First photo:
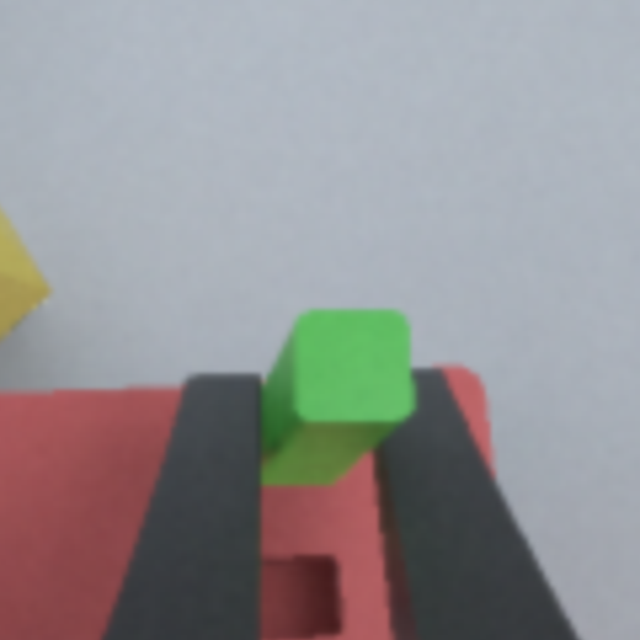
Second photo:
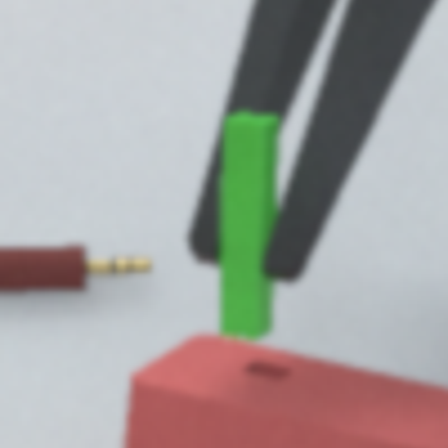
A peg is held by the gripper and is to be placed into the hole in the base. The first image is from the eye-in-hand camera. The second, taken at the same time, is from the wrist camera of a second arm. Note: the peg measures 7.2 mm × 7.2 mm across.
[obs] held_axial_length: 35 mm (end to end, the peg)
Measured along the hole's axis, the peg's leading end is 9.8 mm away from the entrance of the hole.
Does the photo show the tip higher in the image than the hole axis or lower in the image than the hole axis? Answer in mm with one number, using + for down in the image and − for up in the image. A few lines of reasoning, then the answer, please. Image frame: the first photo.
Tip at (294, 443), hole at (297, 597)
Gap along the axis ≈ 9.8 mm
Pushed straight in, it lands at (293, 458)
Its miss has a component of 139.7 px up in the image
Scale that way ≈ 11.14 px/mm
Offset = 139.7 / 11.14 = 12.5 mm
=> -12.5

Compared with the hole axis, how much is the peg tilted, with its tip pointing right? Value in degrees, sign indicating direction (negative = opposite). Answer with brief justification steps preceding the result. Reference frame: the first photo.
Tip at (294, 443)
30 mm back along its center line: (342, 379)
If it were straight, that would be at (297, 383)
The difference has a component of 45.3 px right
At about 15.5 px/mm, that's 45.3 / 15.5 = 2.9 mm
Its rear end leans asin(2.9 / 30) = 6° that way, so its tip points left
=> -6

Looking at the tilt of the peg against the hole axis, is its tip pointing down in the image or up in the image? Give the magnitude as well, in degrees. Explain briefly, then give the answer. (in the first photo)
Tip at (294, 443)
30 mm back along its center line: (342, 379)
If it were straight, that would be at (297, 383)
The difference has a component of 3.9 px up in the image
At about 14.72 px/mm, that's 3.9 / 14.72 = 0.3 mm
Its rear end leans asin(0.3 / 30) = 1° that way, so its tip points down in the image
=> down, 1 deg

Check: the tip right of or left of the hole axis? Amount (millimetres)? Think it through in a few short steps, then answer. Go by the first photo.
Tip at (294, 443), hole at (297, 597)
Gap along the axis ≈ 9.8 mm
Pushed straight in, it lands at (293, 458)
Its miss has a component of 3.6 px left
Scale that way ≈ 11.77 px/mm
Offset = 3.6 / 11.77 = 0.3 mm
=> left, 0.3 mm
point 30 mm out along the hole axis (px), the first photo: (302, 579)
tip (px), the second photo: (246, 332)
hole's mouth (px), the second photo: (267, 370)
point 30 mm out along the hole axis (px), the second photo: (290, 200)
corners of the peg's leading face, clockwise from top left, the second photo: (216, 335), (234, 324), (275, 330), (257, 341)
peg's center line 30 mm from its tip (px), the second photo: (251, 150)
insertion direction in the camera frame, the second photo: [-0.14, 0.97, 0.22]
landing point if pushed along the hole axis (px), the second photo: (238, 389)

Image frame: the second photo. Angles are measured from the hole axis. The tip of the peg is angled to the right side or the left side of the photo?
It is angled to the right side.

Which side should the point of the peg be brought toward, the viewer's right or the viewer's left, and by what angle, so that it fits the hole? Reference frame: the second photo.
The viewer's left, 5°
